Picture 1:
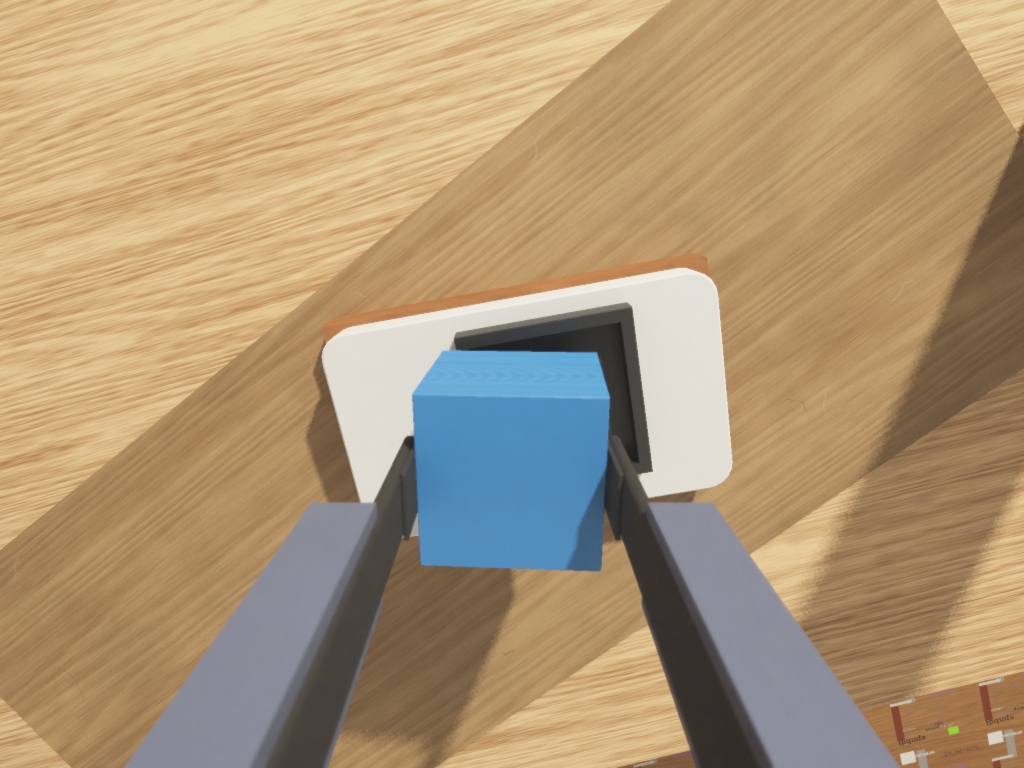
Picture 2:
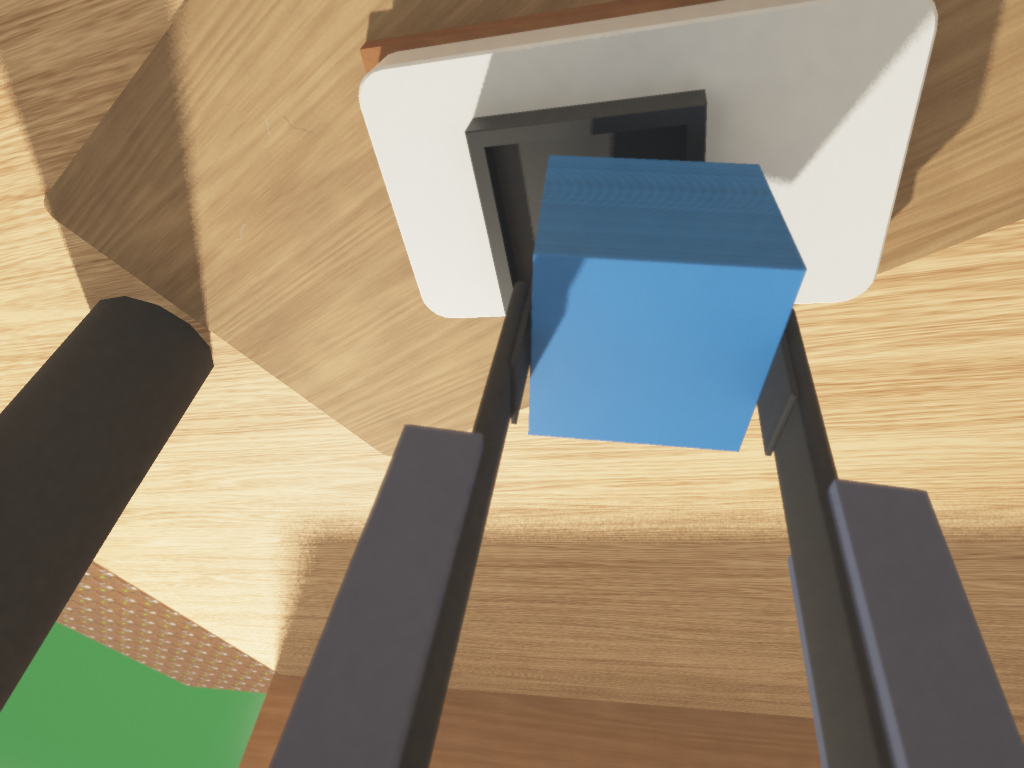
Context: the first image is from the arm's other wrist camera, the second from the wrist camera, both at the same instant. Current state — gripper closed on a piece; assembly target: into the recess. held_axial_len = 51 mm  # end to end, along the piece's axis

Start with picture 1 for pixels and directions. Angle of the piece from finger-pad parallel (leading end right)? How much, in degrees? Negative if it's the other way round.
4

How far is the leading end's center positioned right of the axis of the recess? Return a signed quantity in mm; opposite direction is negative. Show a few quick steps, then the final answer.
Leading end at [519, 423], recess at [556, 407]
Gap along the axis ≈ 13.5 mm
Pushed straight in, it lands at [518, 411]
Its miss has a component of 38.3 px left
Scale that way ≈ 2.63 px/mm
Offset = 38.3 / 2.63 = 14.6 mm
Answer: -14.6

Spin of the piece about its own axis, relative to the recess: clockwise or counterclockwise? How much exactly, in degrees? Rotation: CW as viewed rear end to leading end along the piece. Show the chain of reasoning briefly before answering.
Across its leading end, its midline runs from [445, 422] to [593, 425]
Matched to the recess, that would run from [446, 434] to [593, 412]
So it's rolled about 10° clockwise
Answer: Clockwise, 10°

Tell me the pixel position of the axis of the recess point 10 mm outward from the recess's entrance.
[558, 416]

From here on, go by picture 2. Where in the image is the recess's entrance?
[590, 228]

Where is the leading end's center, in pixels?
[638, 250]

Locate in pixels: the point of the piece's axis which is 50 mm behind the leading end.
[647, 363]

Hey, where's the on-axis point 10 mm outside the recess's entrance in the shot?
[588, 245]

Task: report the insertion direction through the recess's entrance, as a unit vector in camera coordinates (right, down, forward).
[0.17, -0.67, 0.72]

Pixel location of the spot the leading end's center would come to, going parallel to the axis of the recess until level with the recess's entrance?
[639, 227]

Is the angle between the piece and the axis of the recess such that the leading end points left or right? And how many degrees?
Left, 4°

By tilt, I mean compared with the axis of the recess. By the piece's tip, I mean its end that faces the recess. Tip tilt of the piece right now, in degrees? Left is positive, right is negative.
+4°
